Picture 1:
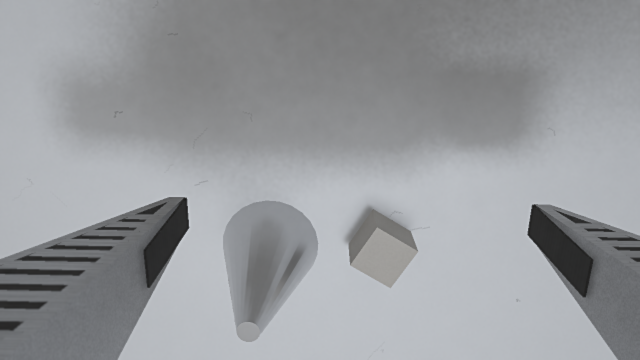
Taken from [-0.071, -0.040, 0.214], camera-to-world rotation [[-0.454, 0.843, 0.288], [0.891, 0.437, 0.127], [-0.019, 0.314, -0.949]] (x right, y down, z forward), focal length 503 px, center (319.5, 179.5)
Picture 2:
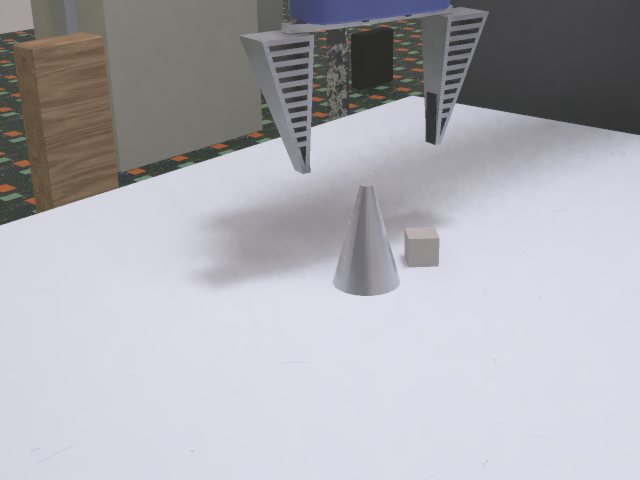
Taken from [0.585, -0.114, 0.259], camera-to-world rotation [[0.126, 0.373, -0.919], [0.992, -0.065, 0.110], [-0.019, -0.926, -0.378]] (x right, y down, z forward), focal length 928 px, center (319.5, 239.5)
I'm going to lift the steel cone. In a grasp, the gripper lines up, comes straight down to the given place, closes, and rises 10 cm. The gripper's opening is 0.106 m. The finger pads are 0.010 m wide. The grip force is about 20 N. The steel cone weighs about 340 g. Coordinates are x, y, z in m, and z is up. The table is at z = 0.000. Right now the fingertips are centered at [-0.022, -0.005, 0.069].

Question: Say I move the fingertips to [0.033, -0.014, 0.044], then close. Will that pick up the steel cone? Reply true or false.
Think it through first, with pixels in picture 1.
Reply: Open fingertips: [128, 294] and [402, 300]
Their height above the table: 0.044 m
Way in: clear.
The fingers overlap it by 0.023 m from their tips.
Width at the pads: 0.020 m
Once gripped, the pads press on it about 15° from head-on.
Weight: about 340 g
Center of mass: [265, 266], 0.001 m horizontally from the middle of where it's gripped
The pads can hold that.
Answer: true

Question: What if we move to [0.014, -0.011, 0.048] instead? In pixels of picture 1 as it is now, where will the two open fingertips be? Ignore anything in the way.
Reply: [152, 264] and [437, 271]

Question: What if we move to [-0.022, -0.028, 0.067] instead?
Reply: [119, 177] and [462, 184]

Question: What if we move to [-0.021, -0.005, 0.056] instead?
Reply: [196, 201] and [511, 207]

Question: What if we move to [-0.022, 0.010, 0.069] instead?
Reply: [230, 232] and [568, 239]

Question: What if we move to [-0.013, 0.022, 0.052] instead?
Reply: [261, 249] and [559, 255]

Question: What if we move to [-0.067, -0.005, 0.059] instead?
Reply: [252, 79] and [602, 85]

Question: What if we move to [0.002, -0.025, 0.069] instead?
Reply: [101, 247] and [432, 254]
